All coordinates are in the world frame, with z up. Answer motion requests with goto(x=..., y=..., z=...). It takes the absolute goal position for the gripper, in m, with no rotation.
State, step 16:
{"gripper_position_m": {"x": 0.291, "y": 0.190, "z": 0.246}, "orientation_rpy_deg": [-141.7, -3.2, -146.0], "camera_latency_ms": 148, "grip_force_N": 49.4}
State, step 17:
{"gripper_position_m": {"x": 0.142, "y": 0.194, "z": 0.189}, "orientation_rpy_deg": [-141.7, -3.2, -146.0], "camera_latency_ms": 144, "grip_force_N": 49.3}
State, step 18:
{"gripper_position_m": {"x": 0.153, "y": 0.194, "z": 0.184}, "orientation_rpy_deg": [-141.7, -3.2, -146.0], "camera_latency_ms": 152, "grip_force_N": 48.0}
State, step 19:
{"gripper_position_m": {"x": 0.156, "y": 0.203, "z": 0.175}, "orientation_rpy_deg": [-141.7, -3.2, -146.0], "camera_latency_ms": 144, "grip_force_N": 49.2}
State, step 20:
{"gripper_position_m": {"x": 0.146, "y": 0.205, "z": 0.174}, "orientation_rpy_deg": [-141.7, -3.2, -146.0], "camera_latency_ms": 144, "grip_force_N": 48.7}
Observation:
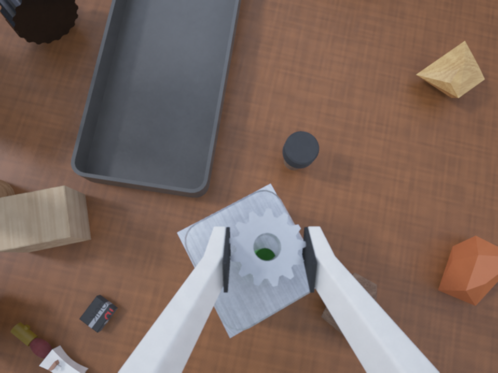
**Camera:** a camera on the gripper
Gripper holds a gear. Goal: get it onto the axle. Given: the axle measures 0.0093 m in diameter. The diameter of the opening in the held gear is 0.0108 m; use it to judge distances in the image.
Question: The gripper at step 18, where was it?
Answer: {"x": 0.153, "y": 0.194, "z": 0.184}
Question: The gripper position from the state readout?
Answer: {"x": 0.146, "y": 0.205, "z": 0.174}
